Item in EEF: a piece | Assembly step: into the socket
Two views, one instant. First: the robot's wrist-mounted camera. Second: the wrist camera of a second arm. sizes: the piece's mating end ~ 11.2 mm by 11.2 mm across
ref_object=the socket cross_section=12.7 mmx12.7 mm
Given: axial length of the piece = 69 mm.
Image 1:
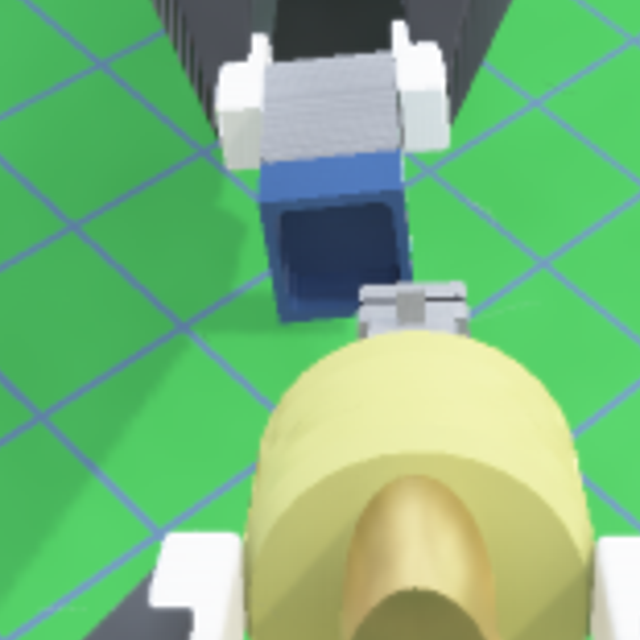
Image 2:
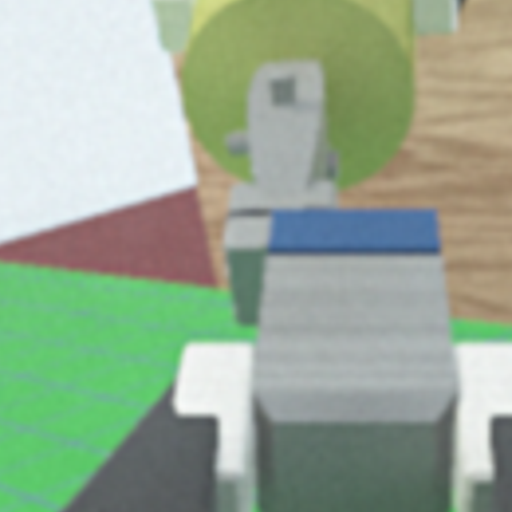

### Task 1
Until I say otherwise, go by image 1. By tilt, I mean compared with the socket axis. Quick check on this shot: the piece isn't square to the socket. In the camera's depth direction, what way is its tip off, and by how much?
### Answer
Away from the camera, 12°
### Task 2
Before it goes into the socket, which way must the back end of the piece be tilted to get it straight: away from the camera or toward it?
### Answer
The back end must be tilted 12° away from the camera.
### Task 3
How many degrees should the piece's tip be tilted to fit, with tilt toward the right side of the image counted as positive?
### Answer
-2°
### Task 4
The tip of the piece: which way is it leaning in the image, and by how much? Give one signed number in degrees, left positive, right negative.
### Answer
-2°
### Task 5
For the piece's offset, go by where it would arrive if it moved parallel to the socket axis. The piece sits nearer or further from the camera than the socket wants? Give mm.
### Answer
Further, 4.4 mm.
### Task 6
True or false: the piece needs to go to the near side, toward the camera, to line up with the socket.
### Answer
True
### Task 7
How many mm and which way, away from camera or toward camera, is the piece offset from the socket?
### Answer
4.4 mm away from the camera.
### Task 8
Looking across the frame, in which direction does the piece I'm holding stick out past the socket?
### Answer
To the right.
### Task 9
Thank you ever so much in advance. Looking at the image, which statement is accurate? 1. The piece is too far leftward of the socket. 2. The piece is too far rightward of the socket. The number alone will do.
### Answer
2
